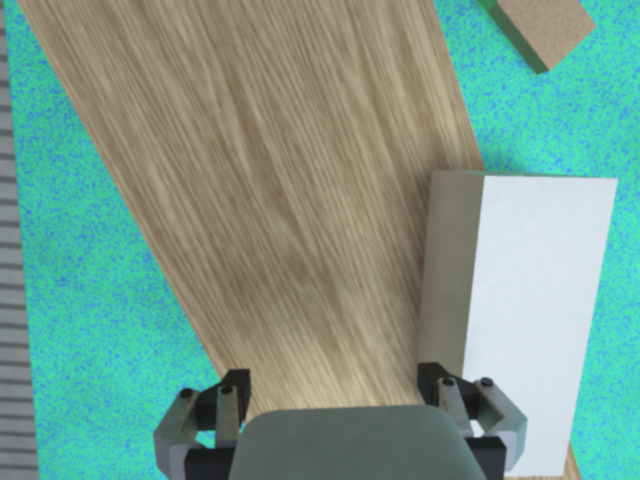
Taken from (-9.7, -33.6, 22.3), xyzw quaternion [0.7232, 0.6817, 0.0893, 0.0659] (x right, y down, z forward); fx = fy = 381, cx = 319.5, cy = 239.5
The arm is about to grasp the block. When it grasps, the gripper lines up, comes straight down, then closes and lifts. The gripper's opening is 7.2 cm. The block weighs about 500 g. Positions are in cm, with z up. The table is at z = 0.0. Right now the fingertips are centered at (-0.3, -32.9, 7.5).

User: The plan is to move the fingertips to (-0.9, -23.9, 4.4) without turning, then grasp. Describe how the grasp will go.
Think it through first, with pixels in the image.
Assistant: Open fingertips: (433, 322) and (570, 318)
Their height above the table: 4.4 cm
Way in: clear.
The fingers overlap it by 2.3 cm from their tips.
Width at the pads: 5.6 cm
Once gripped, the pads press on it head-on.
Weight: about 500 g
Center of mass: (492, 311), 0.1 cm horizontally from the middle of where it's gripped
The pads can hold that.
Answer: It's held firmly, and lifts cleanly.

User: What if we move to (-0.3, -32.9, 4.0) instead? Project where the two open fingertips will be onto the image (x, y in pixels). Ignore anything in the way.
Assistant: (260, 341) and (397, 336)

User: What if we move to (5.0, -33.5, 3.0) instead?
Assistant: (258, 418) and (383, 413)

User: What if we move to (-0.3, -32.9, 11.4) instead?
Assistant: (234, 449) and (451, 440)

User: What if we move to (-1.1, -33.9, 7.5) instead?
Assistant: (224, 365) and (393, 359)
